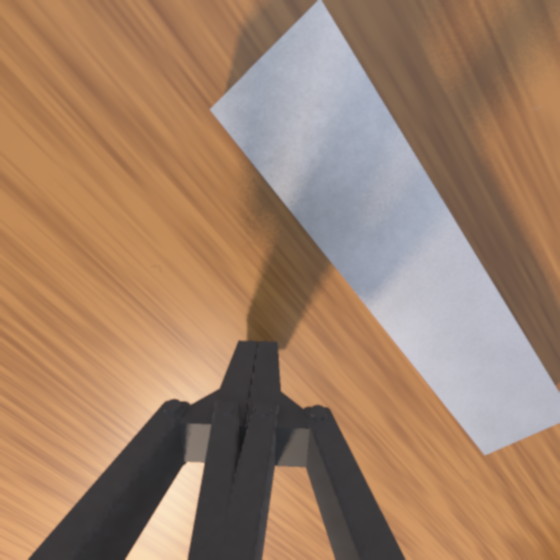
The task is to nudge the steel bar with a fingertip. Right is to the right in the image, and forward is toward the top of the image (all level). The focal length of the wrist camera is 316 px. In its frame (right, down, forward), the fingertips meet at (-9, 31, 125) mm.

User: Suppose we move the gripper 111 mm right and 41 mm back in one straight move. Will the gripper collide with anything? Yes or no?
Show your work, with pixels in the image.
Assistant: Path of the gripper's tip: (258, 357) to (513, 438)
Height above the table: 5 mm to 5 mm
After 69 mm, a finger hits the steel bar at (448, 408).
Answer: Yes

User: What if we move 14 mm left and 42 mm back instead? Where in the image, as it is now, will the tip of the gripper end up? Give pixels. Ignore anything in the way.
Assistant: (230, 433)

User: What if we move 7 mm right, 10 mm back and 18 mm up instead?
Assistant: (273, 411)

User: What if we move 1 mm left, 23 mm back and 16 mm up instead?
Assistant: (253, 434)
